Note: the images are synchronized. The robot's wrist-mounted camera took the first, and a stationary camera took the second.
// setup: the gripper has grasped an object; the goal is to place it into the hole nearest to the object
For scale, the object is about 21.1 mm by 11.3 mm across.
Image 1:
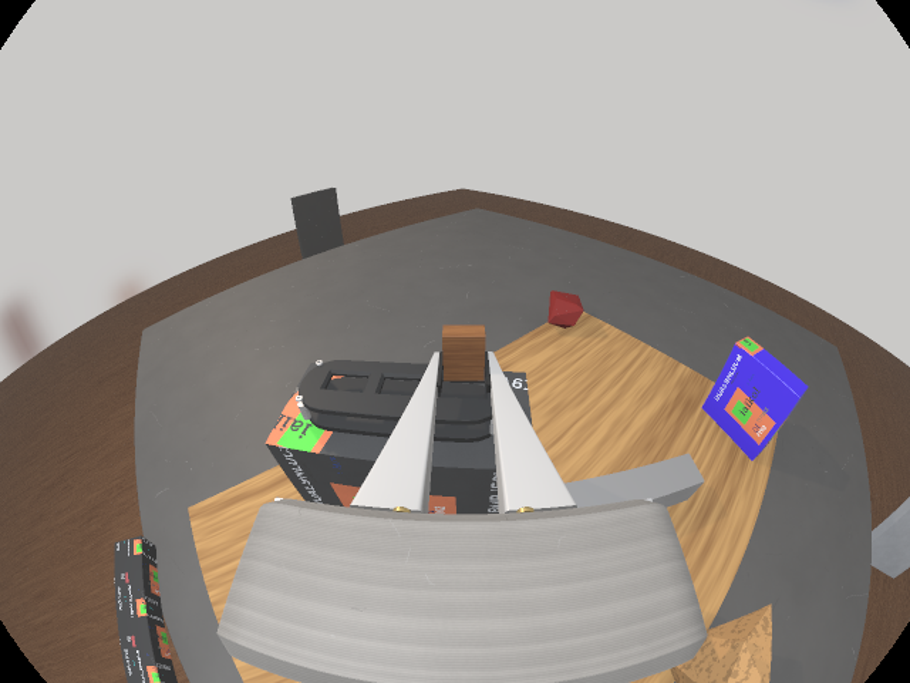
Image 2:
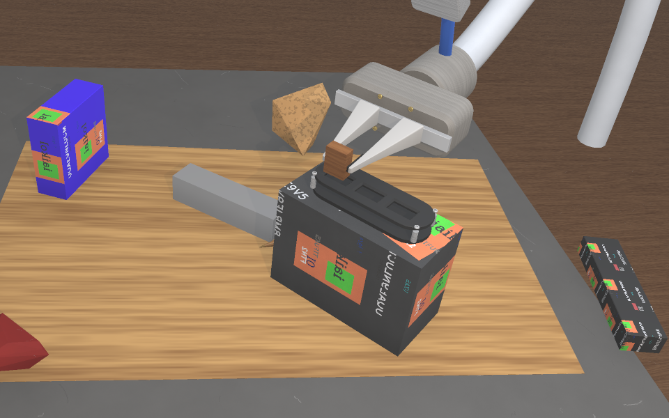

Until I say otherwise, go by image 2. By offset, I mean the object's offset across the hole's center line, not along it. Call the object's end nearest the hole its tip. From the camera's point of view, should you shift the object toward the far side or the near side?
The far side
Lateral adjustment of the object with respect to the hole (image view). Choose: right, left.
Right
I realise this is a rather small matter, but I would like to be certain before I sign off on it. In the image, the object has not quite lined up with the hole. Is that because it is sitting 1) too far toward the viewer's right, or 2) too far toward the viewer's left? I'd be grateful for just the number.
2
